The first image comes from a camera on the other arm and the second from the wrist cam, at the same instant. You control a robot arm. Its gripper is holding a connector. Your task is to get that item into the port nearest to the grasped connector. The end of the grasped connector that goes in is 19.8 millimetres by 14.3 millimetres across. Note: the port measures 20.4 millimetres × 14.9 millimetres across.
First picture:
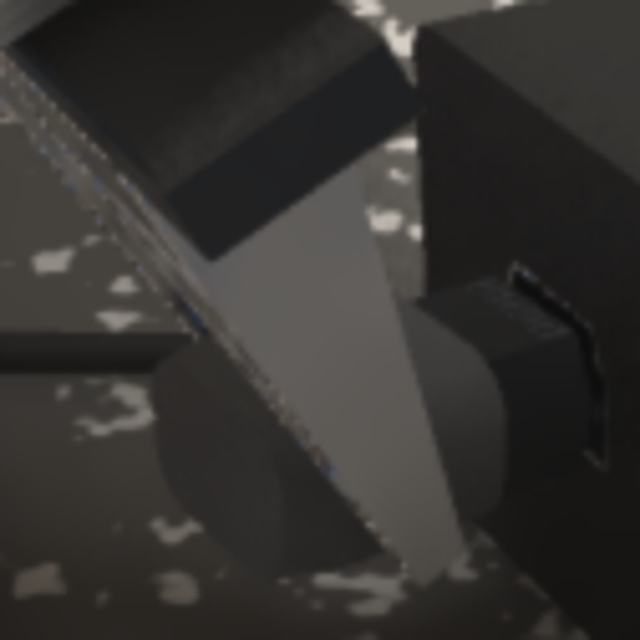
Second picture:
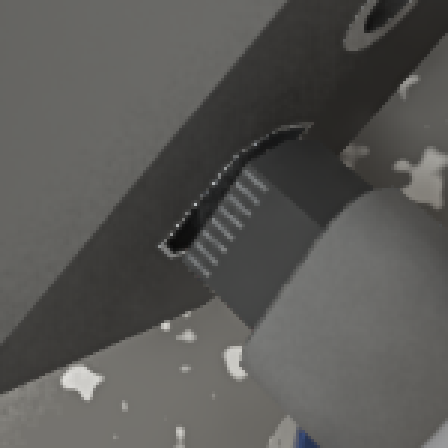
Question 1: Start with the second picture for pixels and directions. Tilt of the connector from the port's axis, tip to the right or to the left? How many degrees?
Left, 4.2°
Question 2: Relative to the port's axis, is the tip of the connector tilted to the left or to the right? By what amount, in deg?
Left, 4.2°
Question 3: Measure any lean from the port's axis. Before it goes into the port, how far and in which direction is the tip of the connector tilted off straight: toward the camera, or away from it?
6.5° away from the camera
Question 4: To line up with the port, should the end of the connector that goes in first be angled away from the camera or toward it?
toward
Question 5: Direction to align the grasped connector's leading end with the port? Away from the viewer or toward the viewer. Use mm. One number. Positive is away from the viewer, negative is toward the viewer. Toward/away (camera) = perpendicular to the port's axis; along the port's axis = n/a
0.2
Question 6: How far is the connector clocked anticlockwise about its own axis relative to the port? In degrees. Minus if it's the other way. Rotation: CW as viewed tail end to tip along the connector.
-0.2
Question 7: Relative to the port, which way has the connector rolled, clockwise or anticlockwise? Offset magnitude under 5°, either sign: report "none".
none
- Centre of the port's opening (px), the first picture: (552, 359)
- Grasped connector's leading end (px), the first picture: (532, 364)
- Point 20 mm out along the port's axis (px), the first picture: (377, 416)
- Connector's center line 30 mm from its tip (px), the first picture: (276, 449)
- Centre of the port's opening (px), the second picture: (231, 191)
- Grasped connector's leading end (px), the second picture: (244, 206)
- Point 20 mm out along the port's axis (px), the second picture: (347, 314)
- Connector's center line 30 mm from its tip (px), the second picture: (435, 380)
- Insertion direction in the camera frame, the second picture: [-0.70, -0.66, 0.27]
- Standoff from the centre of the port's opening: 2.4 mm
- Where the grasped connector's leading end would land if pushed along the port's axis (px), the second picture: (230, 191)
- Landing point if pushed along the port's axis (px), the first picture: (552, 357)
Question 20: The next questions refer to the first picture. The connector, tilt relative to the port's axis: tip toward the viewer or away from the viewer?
Away
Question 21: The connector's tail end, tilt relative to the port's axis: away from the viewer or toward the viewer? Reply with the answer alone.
Toward
